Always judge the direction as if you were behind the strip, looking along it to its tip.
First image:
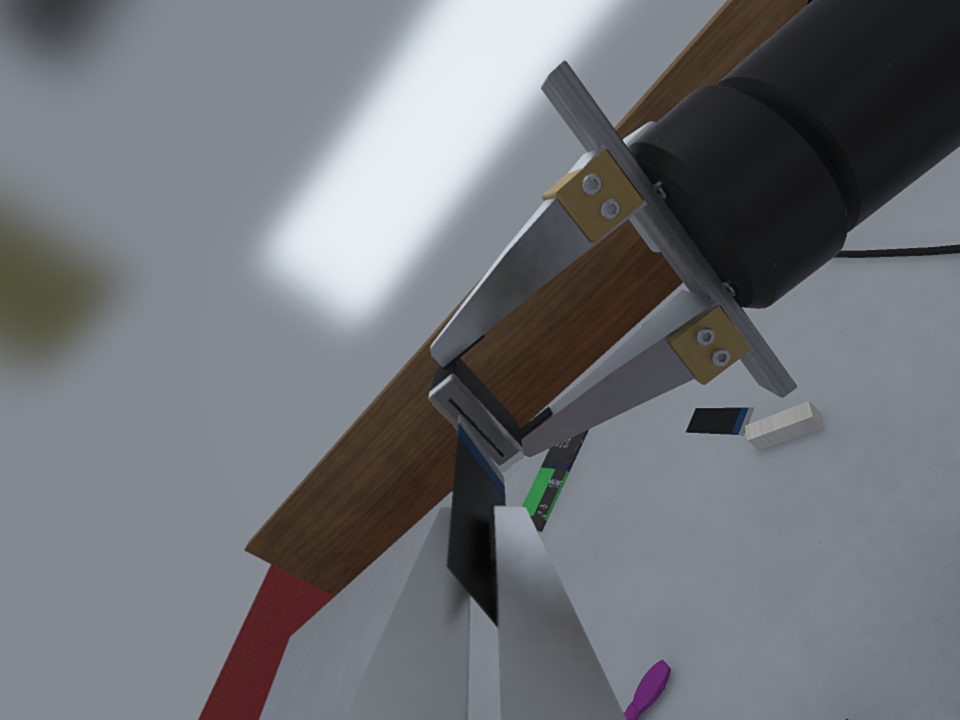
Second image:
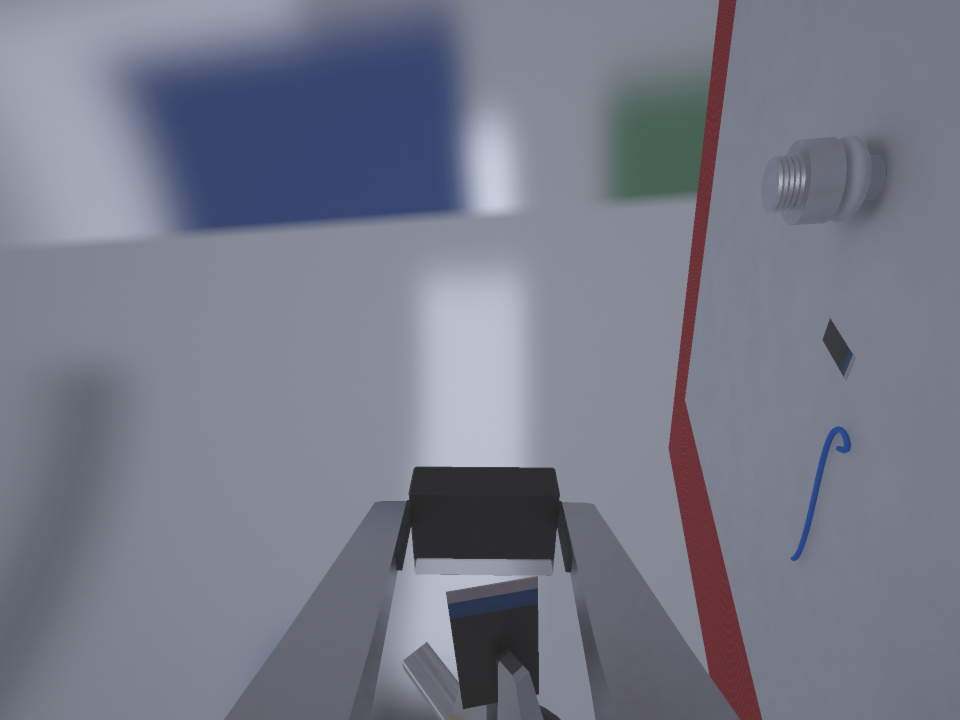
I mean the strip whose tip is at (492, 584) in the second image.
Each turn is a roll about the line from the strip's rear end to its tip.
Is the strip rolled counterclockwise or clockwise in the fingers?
Counterclockwise
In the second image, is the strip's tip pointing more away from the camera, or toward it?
Toward
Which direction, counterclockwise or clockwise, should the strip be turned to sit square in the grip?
Clockwise
